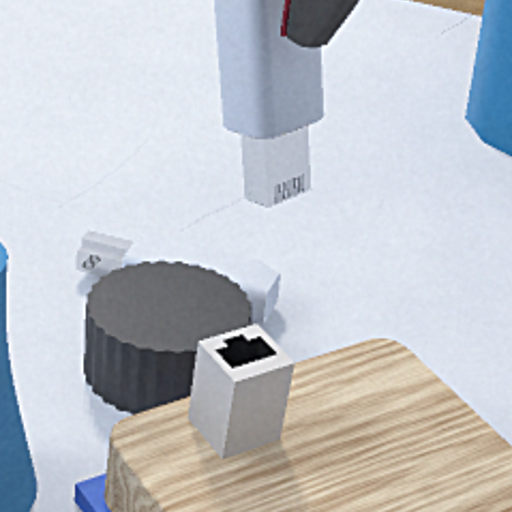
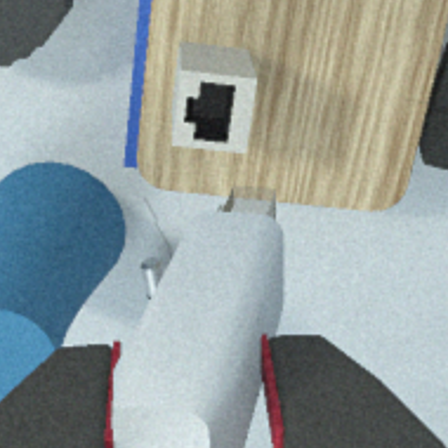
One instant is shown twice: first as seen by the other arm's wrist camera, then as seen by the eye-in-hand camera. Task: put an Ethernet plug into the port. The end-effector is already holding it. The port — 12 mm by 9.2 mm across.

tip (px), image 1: x=278, y=195
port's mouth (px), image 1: x=246, y=352
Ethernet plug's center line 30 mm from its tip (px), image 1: x=269, y=47
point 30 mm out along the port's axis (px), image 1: x=265, y=238
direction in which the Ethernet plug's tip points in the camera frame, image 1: [0.07, 0.91, 0.42]
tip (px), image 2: x=255, y=220
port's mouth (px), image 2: x=214, y=112
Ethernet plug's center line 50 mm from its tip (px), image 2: x=178, y=418
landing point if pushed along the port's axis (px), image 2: x=236, y=126
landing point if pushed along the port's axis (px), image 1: x=249, y=367
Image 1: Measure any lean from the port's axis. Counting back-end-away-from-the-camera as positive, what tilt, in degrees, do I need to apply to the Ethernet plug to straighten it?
-9 degrees
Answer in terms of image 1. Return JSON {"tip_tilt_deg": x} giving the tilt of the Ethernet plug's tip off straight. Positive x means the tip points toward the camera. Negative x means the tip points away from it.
{"tip_tilt_deg": 9}
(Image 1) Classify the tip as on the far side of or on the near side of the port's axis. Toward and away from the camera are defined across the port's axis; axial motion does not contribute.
near side
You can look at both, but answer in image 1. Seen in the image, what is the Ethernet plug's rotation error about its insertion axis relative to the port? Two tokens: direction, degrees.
anticlockwise 9
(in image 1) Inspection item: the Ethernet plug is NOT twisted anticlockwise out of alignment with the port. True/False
False
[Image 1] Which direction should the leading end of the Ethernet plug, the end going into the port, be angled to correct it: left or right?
left
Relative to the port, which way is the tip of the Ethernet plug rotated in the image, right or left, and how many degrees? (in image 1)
Right, 12 degrees
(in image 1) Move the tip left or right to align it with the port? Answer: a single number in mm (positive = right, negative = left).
-1
